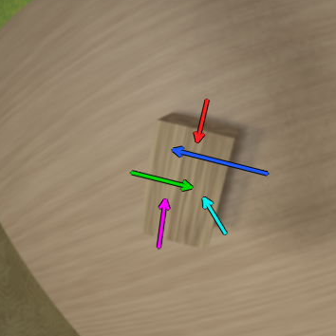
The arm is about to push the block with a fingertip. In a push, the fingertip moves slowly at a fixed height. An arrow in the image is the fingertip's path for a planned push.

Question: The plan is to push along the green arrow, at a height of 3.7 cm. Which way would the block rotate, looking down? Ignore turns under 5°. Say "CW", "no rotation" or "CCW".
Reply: no rotation
